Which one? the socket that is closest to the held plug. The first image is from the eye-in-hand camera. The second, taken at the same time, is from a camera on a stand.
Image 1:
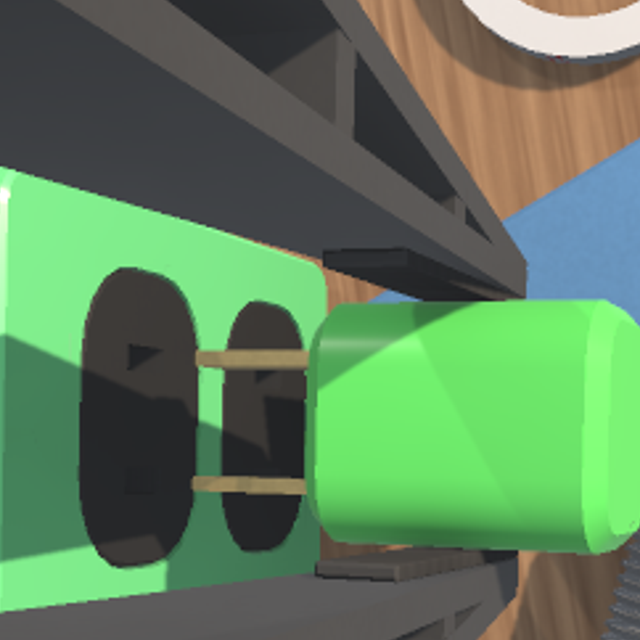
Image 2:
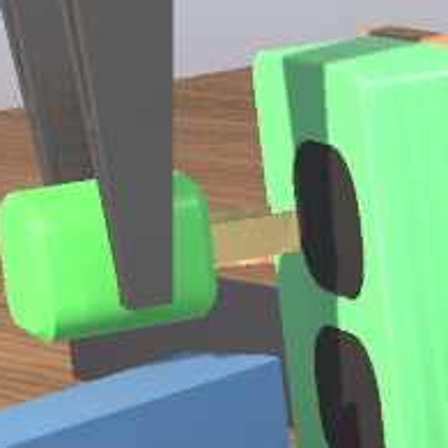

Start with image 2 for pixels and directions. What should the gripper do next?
It's lined up and straight, so guide it straight in.
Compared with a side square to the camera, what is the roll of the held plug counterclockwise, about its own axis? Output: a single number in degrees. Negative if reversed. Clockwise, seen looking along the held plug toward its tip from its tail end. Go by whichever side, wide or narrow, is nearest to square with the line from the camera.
-8.8
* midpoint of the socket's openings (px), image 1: (144, 420)
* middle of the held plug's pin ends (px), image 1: (205, 421)
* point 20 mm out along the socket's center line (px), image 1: (319, 424)
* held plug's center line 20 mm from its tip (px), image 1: (385, 425)
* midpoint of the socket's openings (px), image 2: (327, 219)
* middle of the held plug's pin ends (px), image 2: (285, 226)
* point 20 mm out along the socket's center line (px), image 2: (209, 239)
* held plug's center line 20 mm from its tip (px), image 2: (166, 245)
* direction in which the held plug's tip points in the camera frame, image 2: [0.93, -0.17, 0.34]
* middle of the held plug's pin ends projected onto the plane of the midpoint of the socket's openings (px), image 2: (327, 219)
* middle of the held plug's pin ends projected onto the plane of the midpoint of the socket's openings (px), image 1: (144, 420)
